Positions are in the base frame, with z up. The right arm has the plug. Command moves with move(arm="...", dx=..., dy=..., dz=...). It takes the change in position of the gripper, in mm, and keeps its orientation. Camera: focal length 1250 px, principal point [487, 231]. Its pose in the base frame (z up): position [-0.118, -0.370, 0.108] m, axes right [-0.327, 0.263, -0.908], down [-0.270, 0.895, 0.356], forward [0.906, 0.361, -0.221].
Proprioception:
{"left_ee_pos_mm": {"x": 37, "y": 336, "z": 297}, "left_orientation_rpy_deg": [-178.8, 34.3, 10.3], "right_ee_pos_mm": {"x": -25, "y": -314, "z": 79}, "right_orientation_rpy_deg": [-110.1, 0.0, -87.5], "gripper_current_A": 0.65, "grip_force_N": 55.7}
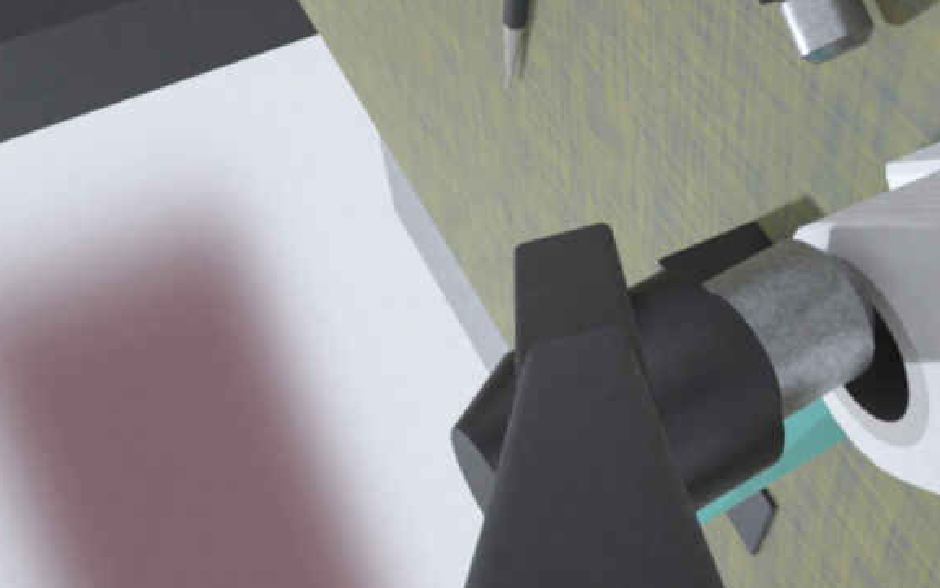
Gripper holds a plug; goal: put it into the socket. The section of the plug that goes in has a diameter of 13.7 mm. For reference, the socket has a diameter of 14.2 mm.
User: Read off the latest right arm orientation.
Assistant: [-110.1, 0.0, -87.5]
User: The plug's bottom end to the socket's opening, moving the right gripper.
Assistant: move(arm="right", dx=0, dy=6, dz=-1)
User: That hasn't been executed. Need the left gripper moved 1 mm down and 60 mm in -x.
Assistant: move(arm="left", dx=-60, dy=0, dz=-1)
